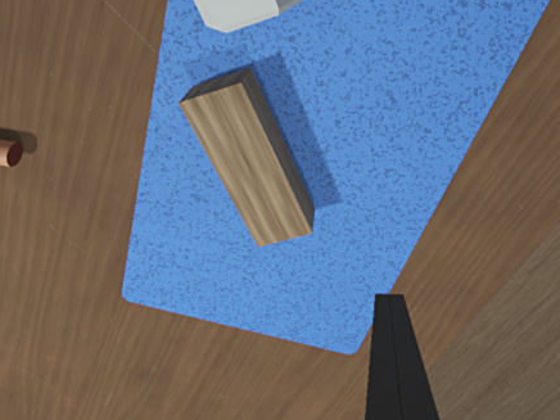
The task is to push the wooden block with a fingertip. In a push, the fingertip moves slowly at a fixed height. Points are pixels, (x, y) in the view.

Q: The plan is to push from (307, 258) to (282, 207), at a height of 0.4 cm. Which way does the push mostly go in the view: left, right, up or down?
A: up

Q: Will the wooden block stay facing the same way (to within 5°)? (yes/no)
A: yes
